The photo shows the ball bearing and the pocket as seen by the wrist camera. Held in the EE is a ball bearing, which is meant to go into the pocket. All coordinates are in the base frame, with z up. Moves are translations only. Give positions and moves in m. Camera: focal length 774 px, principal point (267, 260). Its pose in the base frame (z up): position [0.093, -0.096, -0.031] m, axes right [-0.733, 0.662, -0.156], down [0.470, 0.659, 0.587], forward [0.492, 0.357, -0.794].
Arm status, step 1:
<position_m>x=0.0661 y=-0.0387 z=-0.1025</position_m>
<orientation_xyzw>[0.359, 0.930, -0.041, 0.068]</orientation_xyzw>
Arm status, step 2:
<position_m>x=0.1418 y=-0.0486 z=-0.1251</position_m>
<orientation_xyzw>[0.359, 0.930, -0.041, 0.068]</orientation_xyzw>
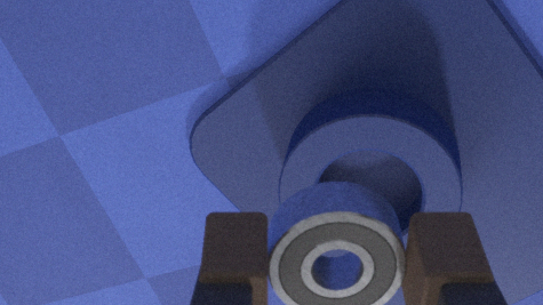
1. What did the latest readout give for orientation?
[0.359, 0.930, -0.041, 0.068]
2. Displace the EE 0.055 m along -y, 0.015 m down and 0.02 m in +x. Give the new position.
x=0.1618 y=-0.1036 z=-0.1401
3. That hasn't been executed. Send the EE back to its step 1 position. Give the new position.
x=0.0661 y=-0.0387 z=-0.1025
